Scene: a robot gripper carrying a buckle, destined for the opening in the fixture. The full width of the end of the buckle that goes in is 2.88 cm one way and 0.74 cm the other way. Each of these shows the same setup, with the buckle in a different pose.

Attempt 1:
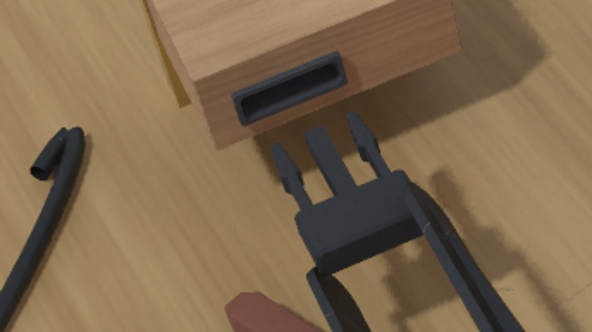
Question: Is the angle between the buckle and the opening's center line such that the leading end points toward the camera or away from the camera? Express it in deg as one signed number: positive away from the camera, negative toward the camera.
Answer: 0
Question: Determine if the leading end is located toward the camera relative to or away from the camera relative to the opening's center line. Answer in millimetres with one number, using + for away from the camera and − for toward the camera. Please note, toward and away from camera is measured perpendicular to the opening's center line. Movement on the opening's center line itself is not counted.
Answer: -0.4
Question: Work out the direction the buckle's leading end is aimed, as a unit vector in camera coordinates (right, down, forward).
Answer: [-0.38, -0.56, 0.73]

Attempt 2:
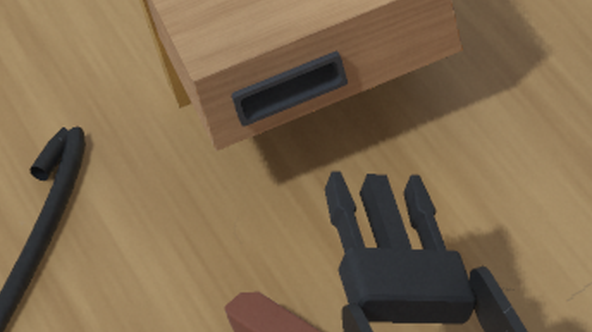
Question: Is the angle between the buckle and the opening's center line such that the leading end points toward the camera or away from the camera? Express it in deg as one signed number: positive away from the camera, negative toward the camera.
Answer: -2
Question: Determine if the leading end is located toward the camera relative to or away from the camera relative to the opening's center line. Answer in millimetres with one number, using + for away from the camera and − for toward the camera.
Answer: -2.1
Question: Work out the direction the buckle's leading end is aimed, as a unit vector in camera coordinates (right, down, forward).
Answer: [-0.27, -0.65, 0.71]

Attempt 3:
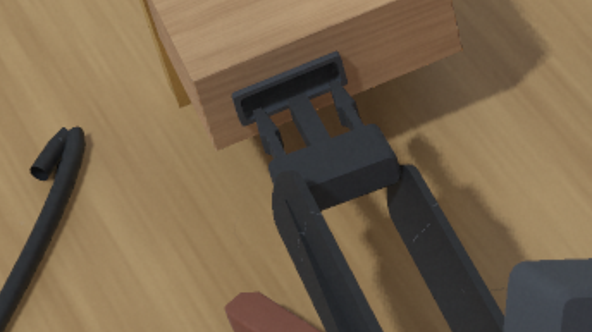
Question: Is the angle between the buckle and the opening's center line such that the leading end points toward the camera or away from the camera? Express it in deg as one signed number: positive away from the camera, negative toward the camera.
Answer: 10
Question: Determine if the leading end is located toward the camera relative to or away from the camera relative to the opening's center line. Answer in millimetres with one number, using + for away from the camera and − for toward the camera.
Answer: 2.4
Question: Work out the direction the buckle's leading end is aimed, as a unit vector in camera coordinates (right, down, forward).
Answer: [-0.32, -0.44, 0.84]

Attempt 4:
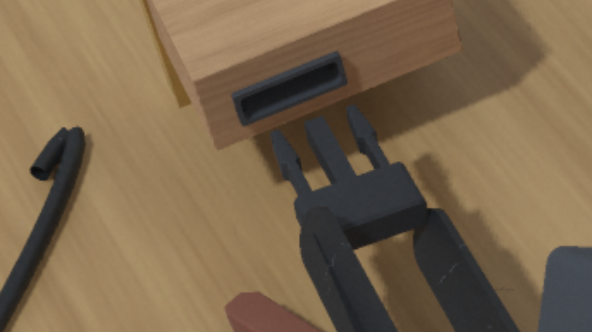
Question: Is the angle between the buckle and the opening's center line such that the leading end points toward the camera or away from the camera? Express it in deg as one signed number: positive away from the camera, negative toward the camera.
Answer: 0
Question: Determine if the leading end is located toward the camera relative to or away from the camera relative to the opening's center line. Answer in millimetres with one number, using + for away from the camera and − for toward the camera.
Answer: 5.8
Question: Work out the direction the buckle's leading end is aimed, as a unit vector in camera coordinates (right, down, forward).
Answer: [-0.38, -0.56, 0.74]

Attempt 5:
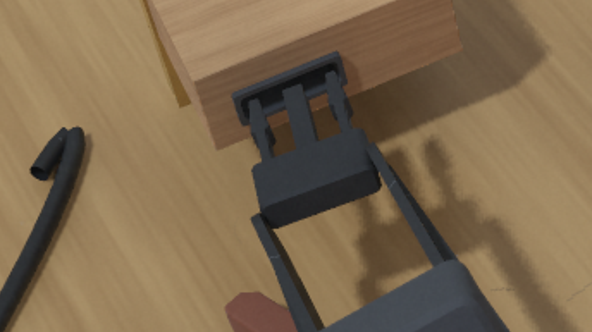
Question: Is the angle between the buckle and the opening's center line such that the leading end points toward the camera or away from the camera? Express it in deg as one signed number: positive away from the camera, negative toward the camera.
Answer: 6
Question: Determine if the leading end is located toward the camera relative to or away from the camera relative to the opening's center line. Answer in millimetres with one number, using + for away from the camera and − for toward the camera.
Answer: -5.7
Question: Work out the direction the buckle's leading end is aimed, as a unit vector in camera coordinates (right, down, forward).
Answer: [-0.20, -0.56, 0.81]

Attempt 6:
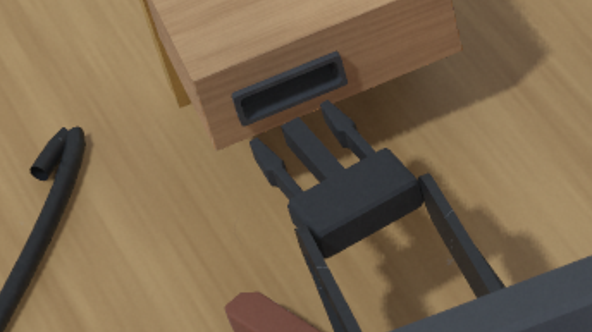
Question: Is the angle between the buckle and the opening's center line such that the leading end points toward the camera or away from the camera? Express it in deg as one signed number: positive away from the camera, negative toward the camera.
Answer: 0
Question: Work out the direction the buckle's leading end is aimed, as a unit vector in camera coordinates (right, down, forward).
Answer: [-0.51, -0.48, 0.71]

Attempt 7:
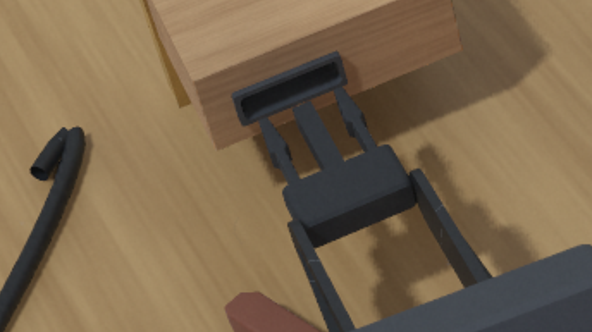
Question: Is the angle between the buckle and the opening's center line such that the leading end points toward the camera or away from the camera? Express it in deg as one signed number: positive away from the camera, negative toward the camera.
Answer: 0
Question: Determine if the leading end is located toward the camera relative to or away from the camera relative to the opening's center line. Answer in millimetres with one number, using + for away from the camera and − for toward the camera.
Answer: 0.0
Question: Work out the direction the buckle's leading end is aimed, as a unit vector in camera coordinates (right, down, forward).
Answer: [-0.38, -0.56, 0.73]

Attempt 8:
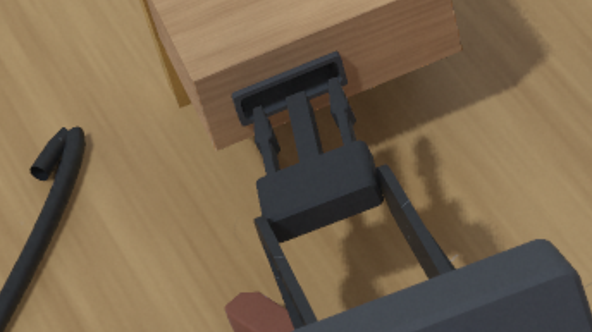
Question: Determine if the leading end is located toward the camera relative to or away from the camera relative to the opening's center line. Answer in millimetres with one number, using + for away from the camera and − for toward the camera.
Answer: 0.5
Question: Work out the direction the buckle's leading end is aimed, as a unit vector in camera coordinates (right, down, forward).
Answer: [-0.20, -0.62, 0.76]
